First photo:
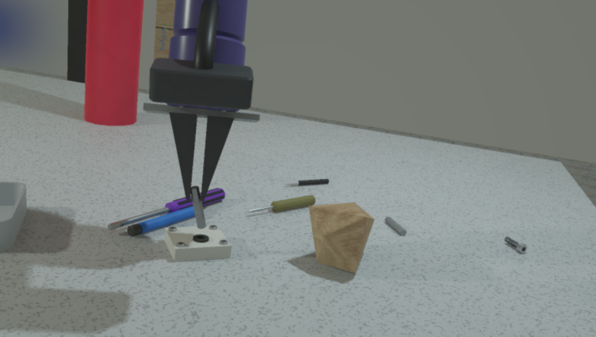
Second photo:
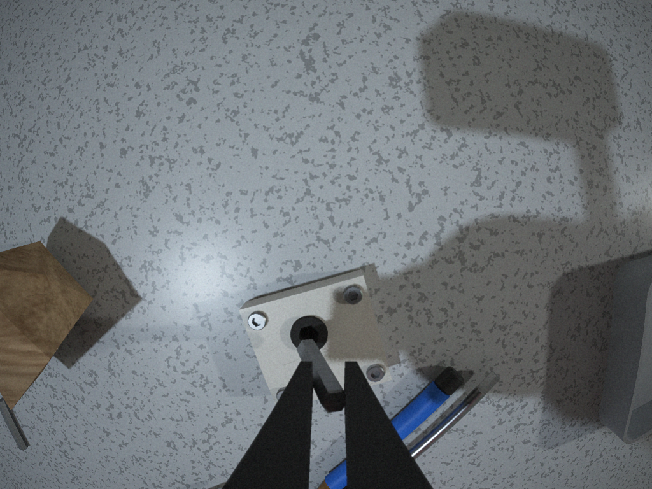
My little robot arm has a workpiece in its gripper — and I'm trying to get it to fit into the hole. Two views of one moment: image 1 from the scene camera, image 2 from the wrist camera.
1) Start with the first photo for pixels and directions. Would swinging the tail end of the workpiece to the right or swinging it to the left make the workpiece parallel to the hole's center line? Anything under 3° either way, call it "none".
Right
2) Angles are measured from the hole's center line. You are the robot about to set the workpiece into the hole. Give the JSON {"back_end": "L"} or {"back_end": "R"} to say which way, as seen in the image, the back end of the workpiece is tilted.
{"back_end": "L"}
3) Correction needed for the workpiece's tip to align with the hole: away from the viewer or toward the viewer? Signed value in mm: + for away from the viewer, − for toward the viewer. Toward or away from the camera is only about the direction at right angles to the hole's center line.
-1.4
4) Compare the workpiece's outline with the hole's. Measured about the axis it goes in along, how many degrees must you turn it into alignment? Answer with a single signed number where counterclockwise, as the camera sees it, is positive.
+17 degrees
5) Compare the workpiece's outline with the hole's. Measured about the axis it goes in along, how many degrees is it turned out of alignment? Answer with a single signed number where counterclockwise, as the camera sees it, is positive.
-17 degrees
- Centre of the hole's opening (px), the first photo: (201, 237)
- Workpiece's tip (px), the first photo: (202, 227)
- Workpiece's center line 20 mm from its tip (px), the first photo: (197, 205)
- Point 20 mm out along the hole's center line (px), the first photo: (202, 215)
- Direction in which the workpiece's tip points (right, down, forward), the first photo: [0.13, 0.94, 0.30]
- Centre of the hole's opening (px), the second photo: (308, 335)
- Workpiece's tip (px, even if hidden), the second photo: (307, 348)
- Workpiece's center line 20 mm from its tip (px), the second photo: (320, 373)
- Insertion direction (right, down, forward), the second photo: [0.01, -0.12, 0.99]
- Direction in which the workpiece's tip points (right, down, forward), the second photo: [-0.24, -0.12, 0.96]
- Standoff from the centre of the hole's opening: 8.4 mm
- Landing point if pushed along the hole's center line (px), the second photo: (308, 338)
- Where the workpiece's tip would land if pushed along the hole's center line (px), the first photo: (201, 236)
